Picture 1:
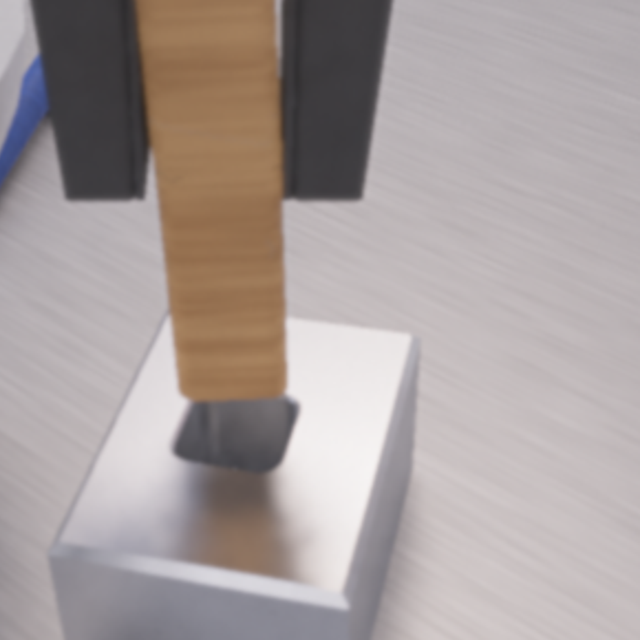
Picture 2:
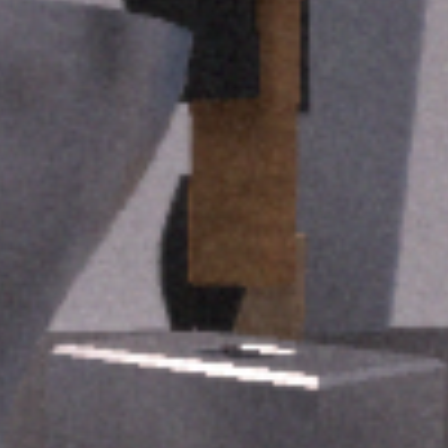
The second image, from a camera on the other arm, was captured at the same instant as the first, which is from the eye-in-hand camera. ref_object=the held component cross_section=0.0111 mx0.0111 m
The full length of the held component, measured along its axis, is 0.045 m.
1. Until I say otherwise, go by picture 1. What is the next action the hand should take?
Roll the held component 15° clockwise, as seen from its tail end. Then slide it straight in.
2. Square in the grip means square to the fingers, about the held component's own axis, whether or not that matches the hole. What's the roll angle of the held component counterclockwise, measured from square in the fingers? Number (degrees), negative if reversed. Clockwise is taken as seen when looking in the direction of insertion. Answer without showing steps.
0
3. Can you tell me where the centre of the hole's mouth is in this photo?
x=236, y=426
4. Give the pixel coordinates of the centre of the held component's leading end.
x=233, y=363
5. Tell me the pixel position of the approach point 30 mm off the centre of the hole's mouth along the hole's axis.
x=222, y=184
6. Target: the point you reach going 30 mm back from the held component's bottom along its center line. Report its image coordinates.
x=214, y=97
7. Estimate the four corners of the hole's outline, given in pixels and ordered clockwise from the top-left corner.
x=198, y=382, x=302, y=398, x=276, y=473, x=167, y=455
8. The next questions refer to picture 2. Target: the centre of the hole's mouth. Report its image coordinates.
x=239, y=351
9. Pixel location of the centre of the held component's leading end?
x=241, y=282
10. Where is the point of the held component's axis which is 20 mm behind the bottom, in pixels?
x=245, y=120
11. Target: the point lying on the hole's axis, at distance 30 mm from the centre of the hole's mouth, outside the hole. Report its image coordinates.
x=249, y=108
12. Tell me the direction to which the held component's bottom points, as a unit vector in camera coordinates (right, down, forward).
[-0.02, 0.98, 0.19]
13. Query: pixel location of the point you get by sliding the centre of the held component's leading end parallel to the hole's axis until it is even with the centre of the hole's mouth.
x=239, y=350
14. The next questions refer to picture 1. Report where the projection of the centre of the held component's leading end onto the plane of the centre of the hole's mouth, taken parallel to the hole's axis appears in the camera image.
x=236, y=425
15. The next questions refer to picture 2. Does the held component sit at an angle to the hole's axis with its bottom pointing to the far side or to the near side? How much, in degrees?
0°
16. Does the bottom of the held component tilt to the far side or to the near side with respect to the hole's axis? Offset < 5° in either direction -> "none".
none
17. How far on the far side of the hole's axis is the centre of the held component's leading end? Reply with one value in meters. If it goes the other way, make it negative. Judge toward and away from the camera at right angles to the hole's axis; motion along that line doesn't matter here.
0.0001
